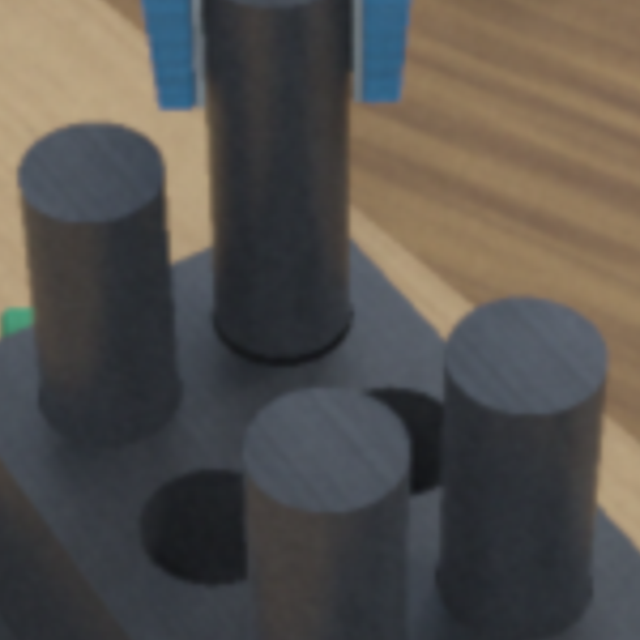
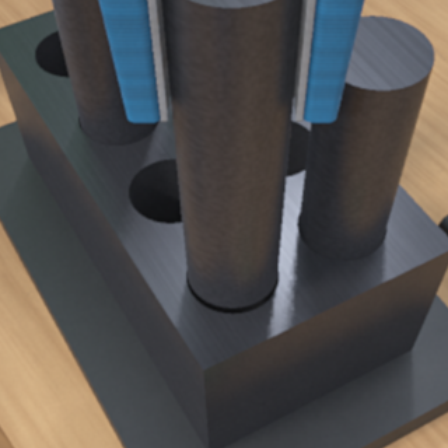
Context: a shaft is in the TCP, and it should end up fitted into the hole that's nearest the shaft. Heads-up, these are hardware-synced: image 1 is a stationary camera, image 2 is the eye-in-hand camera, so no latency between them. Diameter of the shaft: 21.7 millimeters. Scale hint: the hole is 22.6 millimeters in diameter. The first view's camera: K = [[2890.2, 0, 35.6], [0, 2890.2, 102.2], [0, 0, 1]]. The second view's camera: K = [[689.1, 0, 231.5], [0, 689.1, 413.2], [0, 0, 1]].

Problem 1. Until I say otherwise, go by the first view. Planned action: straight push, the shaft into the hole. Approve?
Yes. It's lined up and straight, so slide it straight in.
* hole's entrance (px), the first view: [282, 315]
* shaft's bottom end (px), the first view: [282, 307]
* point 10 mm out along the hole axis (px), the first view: [281, 271]
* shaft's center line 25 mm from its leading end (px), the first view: [279, 193]
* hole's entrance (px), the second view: [232, 275]
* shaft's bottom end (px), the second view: [232, 270]
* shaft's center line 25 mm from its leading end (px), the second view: [232, 193]
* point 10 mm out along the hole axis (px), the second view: [232, 247]
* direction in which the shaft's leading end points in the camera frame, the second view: [0.00, 0.45, 0.89]
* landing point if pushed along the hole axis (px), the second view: [232, 275]
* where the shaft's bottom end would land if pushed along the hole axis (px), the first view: [282, 315]
